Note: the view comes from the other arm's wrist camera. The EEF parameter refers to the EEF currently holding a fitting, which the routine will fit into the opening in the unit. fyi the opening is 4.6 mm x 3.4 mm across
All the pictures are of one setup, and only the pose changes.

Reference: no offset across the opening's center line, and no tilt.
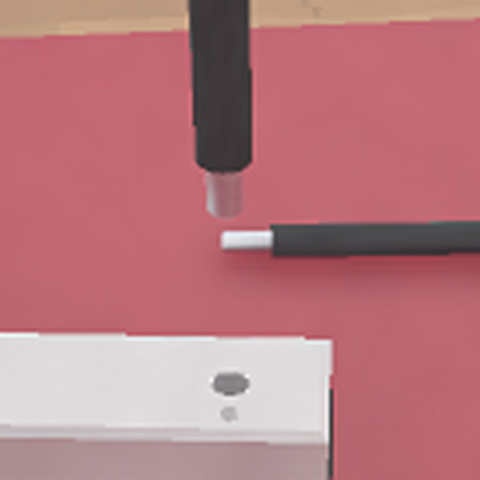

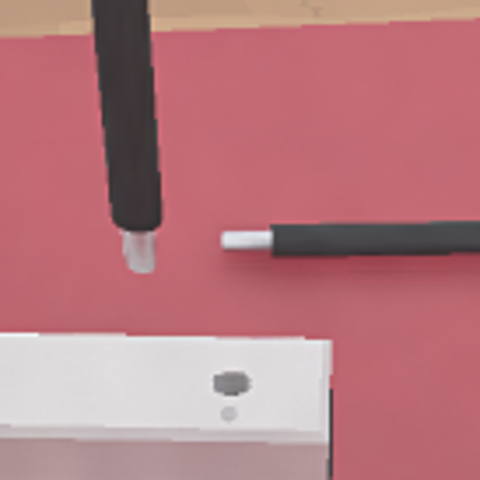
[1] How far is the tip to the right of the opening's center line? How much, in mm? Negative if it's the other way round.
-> -9.6

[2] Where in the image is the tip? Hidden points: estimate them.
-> [140, 264]

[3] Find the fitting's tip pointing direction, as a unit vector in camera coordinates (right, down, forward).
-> [-0.03, 0.73, 0.69]

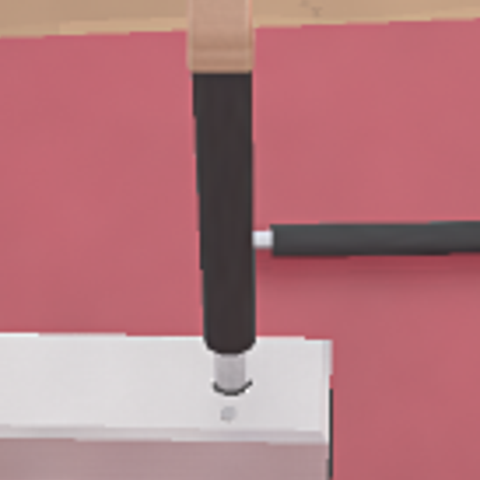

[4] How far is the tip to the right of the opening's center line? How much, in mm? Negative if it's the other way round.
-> 0.1

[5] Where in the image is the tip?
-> [231, 382]

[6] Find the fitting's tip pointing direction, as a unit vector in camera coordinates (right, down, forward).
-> [-0.03, 0.73, 0.68]

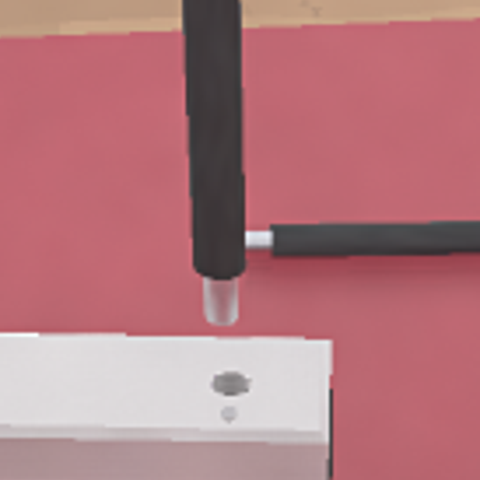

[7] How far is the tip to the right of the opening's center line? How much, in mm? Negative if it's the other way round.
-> -0.9

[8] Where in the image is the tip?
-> [221, 317]

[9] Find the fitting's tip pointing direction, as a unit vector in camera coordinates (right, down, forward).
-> [-0.03, 0.81, 0.59]

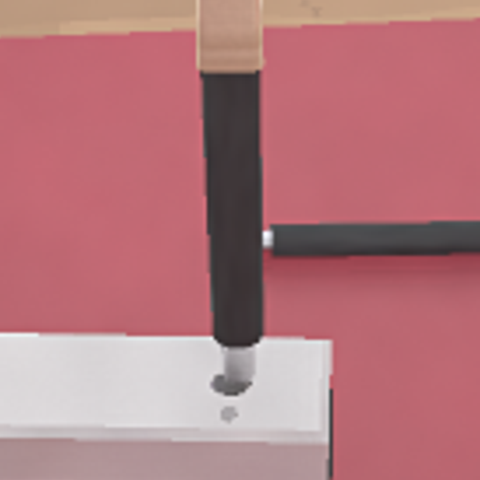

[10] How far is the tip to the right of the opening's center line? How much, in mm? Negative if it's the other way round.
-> 1.0

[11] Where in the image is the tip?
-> [239, 374]

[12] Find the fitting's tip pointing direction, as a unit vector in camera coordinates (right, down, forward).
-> [-0.03, 0.72, 0.69]

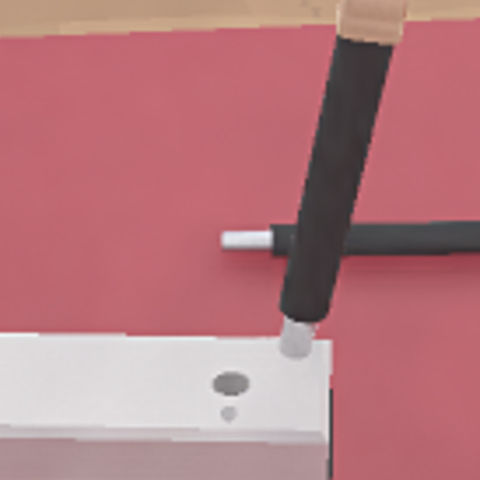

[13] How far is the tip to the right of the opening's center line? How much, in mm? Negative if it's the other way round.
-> 7.5

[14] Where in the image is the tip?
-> [293, 351]

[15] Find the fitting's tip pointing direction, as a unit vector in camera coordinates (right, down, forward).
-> [-0.18, 0.73, 0.66]

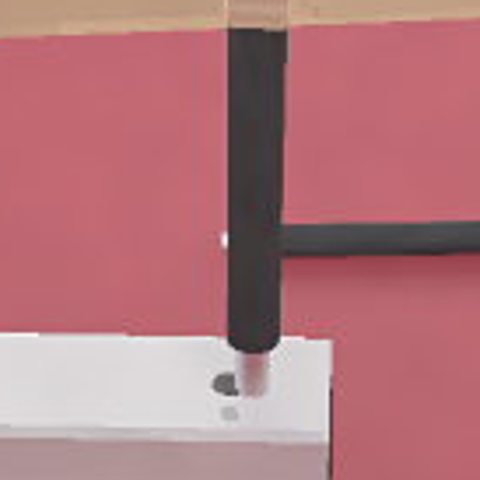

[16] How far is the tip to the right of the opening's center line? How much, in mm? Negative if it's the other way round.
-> 2.5

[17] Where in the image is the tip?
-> [252, 390]

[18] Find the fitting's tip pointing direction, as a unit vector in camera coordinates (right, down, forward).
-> [-0.05, 0.82, 0.57]

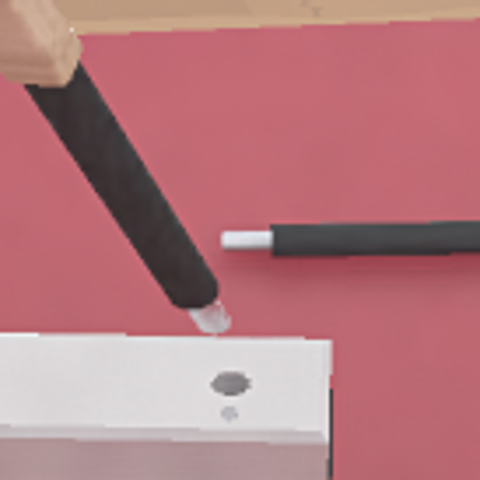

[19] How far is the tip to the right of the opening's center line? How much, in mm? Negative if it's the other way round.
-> -1.6

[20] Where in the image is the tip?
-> [215, 324]

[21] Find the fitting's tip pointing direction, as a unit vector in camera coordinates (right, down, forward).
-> [0.23, 0.55, 0.80]
